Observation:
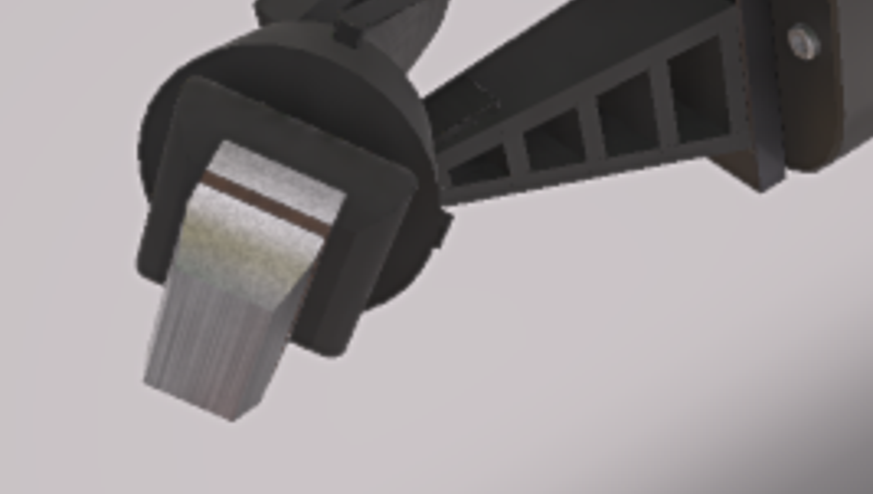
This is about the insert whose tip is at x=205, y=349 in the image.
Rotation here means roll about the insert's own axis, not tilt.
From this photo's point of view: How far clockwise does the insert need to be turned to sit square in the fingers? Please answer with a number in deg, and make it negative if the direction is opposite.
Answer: -30

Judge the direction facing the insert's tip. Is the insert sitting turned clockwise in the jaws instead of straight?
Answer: yes

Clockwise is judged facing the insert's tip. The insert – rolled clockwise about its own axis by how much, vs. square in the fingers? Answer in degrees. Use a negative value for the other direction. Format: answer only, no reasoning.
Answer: 30

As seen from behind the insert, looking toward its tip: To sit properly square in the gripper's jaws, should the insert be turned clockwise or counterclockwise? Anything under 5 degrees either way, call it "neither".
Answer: clockwise
